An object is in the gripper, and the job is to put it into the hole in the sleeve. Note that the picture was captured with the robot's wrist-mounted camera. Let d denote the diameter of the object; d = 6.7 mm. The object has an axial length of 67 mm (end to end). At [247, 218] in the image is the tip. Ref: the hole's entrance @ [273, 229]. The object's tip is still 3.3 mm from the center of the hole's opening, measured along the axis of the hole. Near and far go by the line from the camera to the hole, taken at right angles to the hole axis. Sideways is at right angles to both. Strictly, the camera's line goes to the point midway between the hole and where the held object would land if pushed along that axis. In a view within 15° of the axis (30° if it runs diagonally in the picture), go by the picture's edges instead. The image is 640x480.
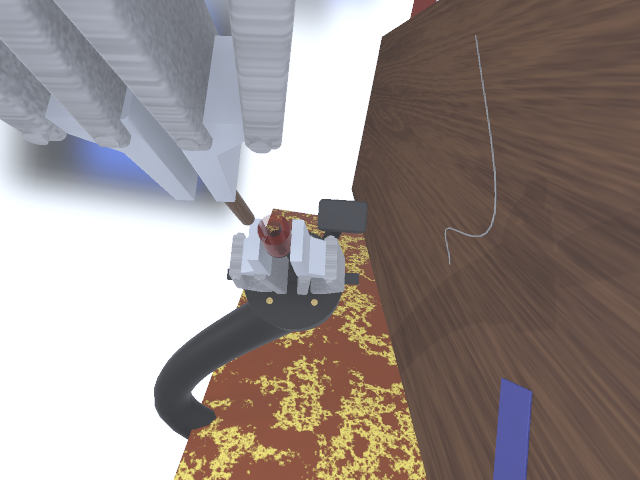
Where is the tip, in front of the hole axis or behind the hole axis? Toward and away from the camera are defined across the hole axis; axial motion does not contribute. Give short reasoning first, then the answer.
Tip at [247, 218], hole at [273, 229]
Gap along the axis ≈ 3.3 mm
Pushed straight in, it lands at [248, 220]
Its miss has a component of 17.5 px away from the viewer
Scale that way ≈ 1.98 px/mm
Offset = 17.5 / 1.98 = 8.8 mm
=> behind

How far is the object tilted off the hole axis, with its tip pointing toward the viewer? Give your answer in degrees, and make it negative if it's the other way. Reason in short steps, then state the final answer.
If it were straight, the object would be seen about 22° from end-on
It's seen about 20° from end-on
Its back end leans 22 - 20 = 2° toward the viewer, so its tip points away from the viewer
=> -2

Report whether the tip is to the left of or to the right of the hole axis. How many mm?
left, 9.1 mm

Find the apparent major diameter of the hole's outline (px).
17 px

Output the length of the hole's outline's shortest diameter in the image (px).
16 px

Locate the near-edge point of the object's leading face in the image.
[250, 224]

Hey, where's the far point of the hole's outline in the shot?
[270, 221]

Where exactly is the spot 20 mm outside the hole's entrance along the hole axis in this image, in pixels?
[268, 214]

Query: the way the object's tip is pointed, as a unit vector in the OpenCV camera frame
[0.02, 0.22, 0.98]

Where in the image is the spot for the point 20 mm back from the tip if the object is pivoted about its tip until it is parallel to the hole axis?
[239, 202]
